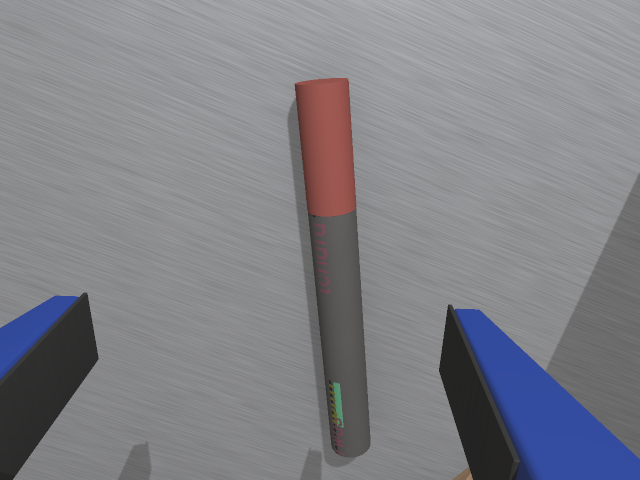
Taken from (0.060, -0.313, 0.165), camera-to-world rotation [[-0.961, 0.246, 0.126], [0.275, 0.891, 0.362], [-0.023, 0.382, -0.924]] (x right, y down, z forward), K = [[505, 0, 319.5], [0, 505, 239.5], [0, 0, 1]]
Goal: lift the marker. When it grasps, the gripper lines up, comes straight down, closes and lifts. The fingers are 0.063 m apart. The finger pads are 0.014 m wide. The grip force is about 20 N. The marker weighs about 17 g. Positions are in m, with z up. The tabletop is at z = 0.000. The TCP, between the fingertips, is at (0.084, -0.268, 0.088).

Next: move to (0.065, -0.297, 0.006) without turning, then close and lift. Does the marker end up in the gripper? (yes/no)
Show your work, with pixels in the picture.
Open fingertips: (225, 90) and (432, 96)
Their height above the table: 0.006 m
Way in: clear.
The fingers overlap it by 0.010 m from their tips.
Width at the pads: 0.016 m
Once gripped, the pads press on it head-on.
Weight: about 17 g
Center of mass: (338, 287), 0.066 m horizontally from the middle of where it's gripped
The pads can hold that.
Answer: yes

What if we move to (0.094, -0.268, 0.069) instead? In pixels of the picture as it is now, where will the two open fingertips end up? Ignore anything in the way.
(90, 289) and (378, 298)

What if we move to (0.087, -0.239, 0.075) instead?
(162, 406) and (442, 416)

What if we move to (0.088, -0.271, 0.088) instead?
(67, 315) and (419, 327)

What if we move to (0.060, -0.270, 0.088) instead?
(214, 285) and (580, 296)

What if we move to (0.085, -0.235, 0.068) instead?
(185, 395) and (447, 404)

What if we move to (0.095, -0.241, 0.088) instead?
(104, 449) and (415, 461)
